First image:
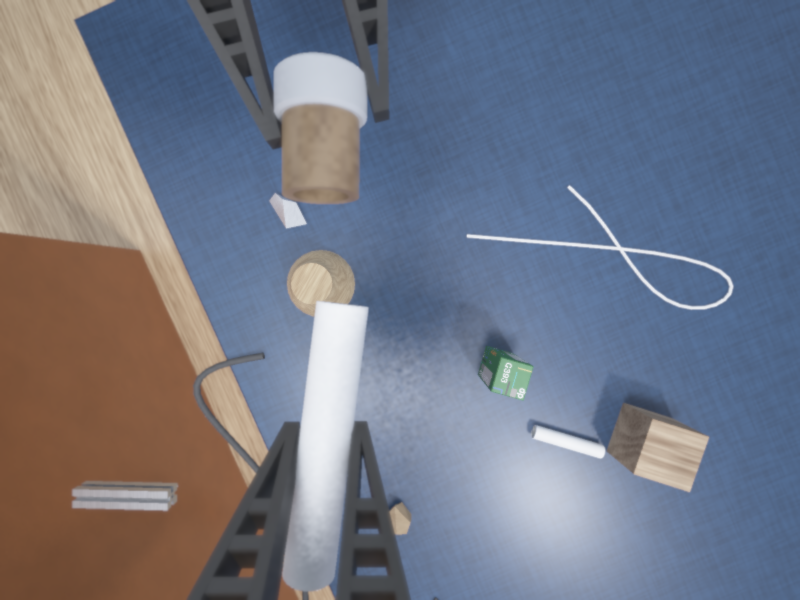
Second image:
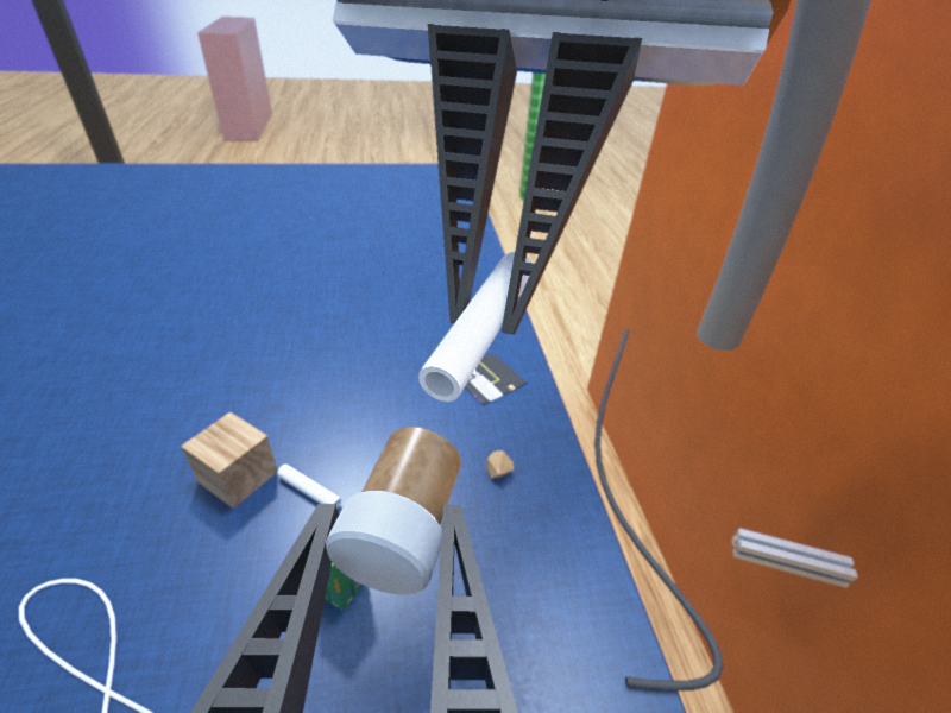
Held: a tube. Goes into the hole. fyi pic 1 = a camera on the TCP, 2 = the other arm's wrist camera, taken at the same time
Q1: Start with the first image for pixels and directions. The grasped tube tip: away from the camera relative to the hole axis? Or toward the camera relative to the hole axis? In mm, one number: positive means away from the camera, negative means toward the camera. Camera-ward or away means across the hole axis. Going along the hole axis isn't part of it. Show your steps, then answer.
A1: The first image: tip at (342, 304), hole at (321, 196)
The second image: tip at (439, 384), hole at (424, 454)
Let g be the gap along the axis, d the offset away from the first image's camera, and s the offset to the right in the first image
s ≈ 4.3 mm
In the first image it looks 21.6 mm out along the axis: 0.97 g + 0.22 d - 0.01 s = 21.6
In the second image it looks 15.9 mm out along the axis: 0.82 g - 0.52 d - 0.24 s = 15.9
Solving: g = 21.9 mm, d = 1.9 mm
Answer: 1.9
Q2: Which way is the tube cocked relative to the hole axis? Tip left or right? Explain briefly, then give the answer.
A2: Tip at (342, 304)
50 mm back along its center line: (312, 544)
If it were straight, that would be at (342, 546)
The difference has a component of 30.3 px left
At about 4.93 px/mm, that's 30.3 / 4.93 = 6.1 mm
Its back end leans asin(6.1 / 50) = 7° that way, so its tip points right
Answer: Right
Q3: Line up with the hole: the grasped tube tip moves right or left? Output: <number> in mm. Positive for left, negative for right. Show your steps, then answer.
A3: Tip at (342, 304), hole at (321, 196)
Gap along the axis ≈ 21.8 mm
Pushed straight in, it lands at (342, 198)
Its miss has a component of 21.6 px right
Scale that way ≈ 4.98 px/mm
Offset = 21.6 / 4.98 = 4.3 mm
Answer: 4.3
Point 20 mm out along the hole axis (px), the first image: (321, 295)
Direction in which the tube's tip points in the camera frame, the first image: [0.13, -0.99, 0.00]
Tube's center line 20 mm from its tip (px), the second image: (472, 334)
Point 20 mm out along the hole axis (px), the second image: (453, 385)
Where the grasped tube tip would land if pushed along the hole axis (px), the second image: (405, 457)
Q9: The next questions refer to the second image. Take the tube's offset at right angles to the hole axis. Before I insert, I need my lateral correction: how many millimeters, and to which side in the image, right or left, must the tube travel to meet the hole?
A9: 3.1 mm, right
